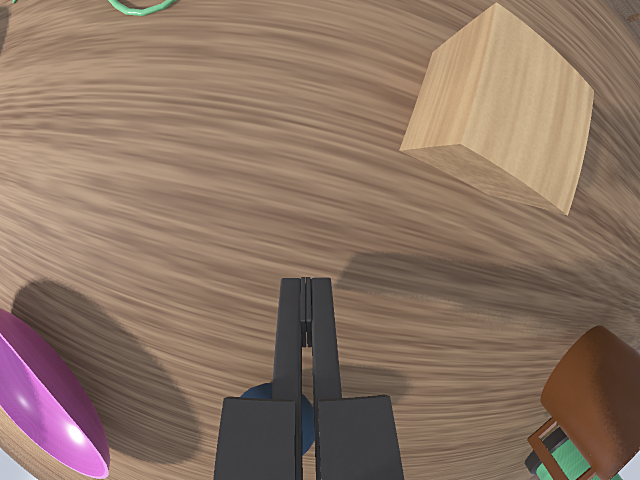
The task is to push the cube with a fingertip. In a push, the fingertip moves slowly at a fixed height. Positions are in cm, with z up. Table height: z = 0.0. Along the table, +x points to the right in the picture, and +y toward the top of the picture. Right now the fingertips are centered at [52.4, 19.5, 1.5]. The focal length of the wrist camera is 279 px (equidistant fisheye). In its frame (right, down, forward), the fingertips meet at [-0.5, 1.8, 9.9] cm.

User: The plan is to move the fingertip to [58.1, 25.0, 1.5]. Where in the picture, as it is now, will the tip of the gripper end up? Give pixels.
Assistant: [465, 141]

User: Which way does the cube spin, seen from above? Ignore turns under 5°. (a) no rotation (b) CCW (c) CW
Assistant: a

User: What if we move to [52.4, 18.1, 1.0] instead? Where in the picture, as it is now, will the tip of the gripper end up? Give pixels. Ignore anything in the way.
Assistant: [307, 317]

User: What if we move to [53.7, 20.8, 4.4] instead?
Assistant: [360, 291]
